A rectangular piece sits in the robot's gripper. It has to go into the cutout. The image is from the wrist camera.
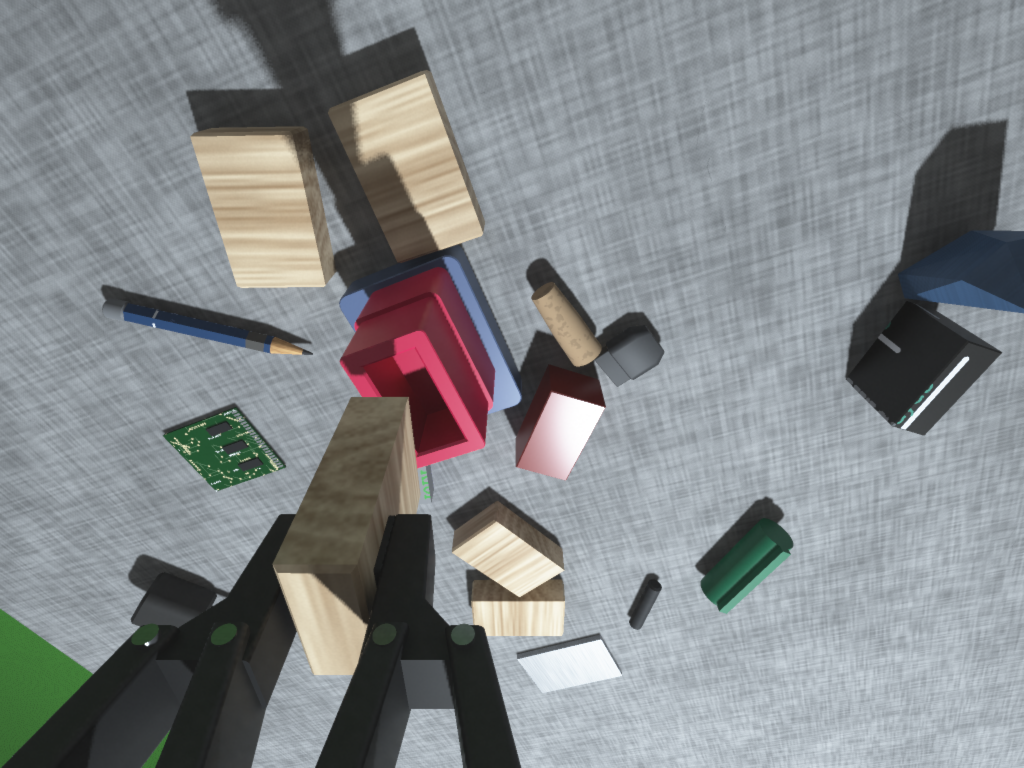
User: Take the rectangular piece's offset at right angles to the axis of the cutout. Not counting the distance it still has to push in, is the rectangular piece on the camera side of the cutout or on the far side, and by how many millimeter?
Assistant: On the camera side, 5 mm.
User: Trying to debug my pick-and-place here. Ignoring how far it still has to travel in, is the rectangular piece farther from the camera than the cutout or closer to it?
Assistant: Closer
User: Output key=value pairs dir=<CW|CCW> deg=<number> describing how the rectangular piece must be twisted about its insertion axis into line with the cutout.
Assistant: dir=CCW deg=22
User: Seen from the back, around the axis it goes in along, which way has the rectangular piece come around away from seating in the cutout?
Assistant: Clockwise
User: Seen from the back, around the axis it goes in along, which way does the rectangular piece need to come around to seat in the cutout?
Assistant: Counterclockwise
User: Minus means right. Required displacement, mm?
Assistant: -5 mm
